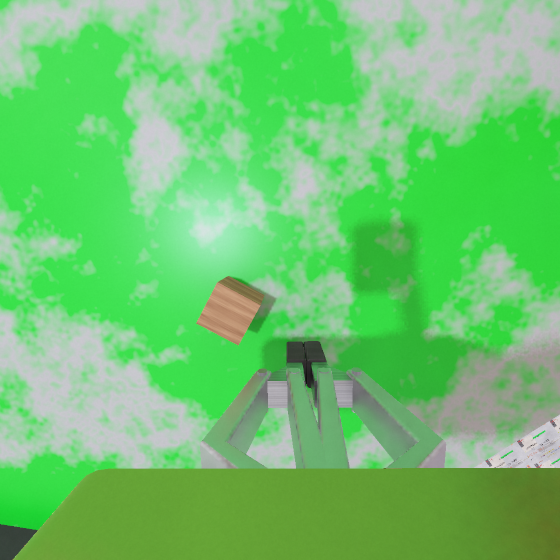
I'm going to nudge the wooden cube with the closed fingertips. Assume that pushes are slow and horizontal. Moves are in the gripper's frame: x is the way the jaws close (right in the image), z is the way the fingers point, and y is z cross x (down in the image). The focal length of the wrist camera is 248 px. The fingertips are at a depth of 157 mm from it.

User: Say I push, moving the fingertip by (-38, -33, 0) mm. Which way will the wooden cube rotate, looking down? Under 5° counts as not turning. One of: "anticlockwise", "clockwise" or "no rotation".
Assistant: anticlockwise
